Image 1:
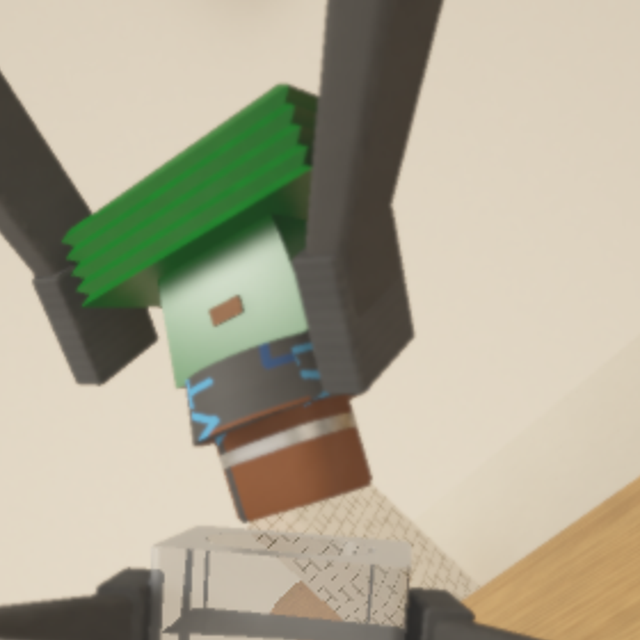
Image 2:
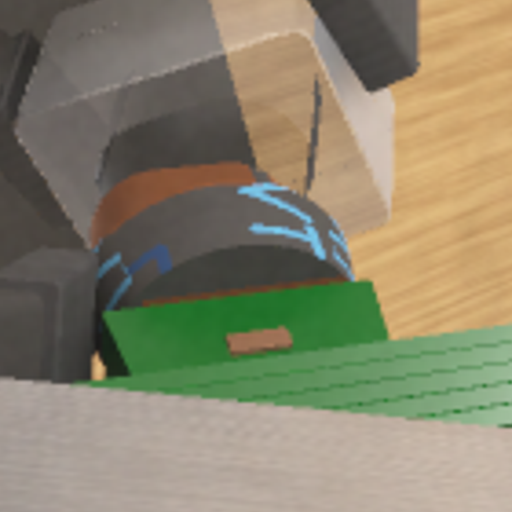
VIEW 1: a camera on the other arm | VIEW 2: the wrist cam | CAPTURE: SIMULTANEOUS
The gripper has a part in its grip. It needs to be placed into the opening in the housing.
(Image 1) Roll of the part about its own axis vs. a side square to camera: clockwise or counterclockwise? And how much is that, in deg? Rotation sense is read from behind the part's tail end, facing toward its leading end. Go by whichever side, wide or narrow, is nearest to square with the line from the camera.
clockwise, 34°
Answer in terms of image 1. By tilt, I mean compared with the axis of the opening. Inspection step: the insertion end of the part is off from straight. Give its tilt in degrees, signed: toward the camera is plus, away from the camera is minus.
4°
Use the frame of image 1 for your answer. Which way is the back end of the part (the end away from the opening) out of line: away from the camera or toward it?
Away from the camera
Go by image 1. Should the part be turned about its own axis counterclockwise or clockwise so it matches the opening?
counterclockwise
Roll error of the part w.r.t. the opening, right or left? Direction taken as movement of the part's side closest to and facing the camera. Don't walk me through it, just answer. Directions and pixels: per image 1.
left
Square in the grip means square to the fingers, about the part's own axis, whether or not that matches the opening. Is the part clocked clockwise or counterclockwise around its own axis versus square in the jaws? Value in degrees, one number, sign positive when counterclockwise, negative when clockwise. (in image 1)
+1
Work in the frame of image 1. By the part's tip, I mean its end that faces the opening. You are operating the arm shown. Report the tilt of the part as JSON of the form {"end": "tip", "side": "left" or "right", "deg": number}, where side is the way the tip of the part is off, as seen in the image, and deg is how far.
{"end": "tip", "side": "right", "deg": 20}
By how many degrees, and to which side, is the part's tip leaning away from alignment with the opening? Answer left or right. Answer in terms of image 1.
20 degrees, right
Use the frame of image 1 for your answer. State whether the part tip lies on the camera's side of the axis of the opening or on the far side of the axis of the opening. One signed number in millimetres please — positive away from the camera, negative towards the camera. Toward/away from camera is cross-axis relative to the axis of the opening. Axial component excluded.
+1
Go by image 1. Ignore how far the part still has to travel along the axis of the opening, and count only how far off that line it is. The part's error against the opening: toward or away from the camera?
Away
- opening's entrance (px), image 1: (290, 543)
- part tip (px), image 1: (305, 505)
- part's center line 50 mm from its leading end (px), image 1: (221, 223)
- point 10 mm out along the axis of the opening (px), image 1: (293, 486)
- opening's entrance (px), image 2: (204, 174)
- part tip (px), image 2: (189, 220)
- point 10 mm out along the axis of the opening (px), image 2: (194, 222)
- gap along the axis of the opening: 7 mm
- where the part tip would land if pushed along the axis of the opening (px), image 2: (195, 188)
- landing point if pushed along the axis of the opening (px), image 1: (302, 543)
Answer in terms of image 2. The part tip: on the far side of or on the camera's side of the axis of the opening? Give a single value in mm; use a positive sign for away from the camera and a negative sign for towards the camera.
+3
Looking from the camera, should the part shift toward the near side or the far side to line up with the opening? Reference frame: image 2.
Near side
